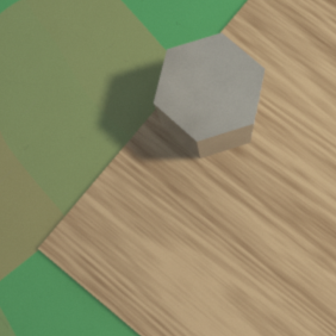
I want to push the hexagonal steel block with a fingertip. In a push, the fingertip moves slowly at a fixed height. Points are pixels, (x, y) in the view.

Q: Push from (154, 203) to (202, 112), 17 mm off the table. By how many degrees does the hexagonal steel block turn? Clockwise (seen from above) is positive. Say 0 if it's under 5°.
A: 0
